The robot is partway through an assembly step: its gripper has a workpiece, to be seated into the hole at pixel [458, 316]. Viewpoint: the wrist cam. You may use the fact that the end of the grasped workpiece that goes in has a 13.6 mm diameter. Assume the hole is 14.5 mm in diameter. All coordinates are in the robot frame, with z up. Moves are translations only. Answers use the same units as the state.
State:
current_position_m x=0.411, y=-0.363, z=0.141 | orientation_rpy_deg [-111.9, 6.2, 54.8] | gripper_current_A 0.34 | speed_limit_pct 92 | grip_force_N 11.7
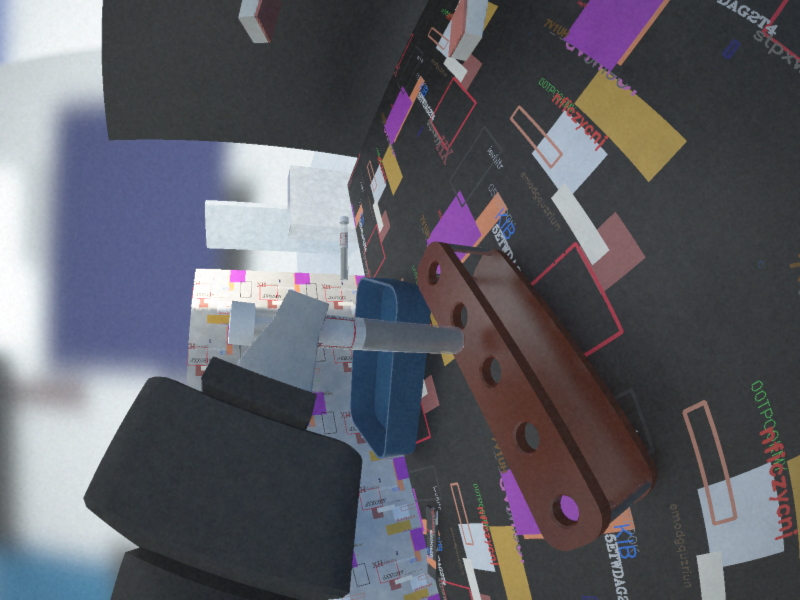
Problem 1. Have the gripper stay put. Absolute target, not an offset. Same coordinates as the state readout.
x=0.411, y=-0.363, z=0.141
